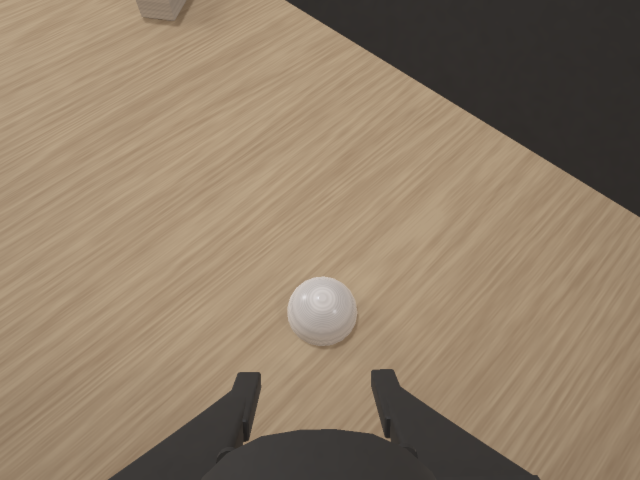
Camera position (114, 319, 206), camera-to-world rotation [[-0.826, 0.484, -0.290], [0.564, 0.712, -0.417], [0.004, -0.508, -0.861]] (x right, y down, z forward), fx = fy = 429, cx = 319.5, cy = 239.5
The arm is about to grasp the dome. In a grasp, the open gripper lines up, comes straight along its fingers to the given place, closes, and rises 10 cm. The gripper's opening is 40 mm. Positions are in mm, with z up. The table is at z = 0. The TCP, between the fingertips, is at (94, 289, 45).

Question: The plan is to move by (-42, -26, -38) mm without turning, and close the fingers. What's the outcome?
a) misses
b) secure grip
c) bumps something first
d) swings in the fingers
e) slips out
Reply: c

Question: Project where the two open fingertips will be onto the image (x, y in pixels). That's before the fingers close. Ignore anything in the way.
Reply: (317, 303) and (397, 302)
